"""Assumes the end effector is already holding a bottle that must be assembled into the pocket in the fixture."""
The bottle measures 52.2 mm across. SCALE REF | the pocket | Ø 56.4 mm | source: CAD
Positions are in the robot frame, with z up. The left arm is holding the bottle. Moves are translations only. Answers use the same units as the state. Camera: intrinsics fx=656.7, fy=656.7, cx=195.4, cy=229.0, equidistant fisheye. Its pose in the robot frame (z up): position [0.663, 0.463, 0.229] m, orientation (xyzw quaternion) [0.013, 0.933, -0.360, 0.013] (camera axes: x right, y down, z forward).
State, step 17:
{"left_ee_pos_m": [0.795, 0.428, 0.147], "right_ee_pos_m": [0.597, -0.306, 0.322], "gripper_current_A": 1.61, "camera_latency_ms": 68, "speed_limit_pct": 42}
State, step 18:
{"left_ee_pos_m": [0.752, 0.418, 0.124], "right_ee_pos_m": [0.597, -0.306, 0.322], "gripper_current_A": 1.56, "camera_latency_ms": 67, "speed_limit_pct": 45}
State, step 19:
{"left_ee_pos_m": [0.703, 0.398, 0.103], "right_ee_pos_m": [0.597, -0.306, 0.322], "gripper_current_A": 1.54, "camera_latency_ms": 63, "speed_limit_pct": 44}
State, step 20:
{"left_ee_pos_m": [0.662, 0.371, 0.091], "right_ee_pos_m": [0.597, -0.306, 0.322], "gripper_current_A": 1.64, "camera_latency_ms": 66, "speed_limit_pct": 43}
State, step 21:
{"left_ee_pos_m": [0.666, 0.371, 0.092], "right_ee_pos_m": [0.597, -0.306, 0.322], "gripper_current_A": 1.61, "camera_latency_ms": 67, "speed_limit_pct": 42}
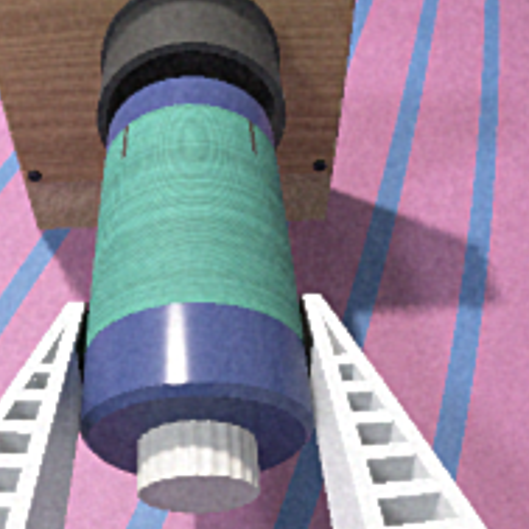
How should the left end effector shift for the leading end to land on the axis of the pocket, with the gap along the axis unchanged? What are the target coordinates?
[0.666, 0.371, 0.092]
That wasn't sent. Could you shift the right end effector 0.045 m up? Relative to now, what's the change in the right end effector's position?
[0.000, 0.000, 0.045]
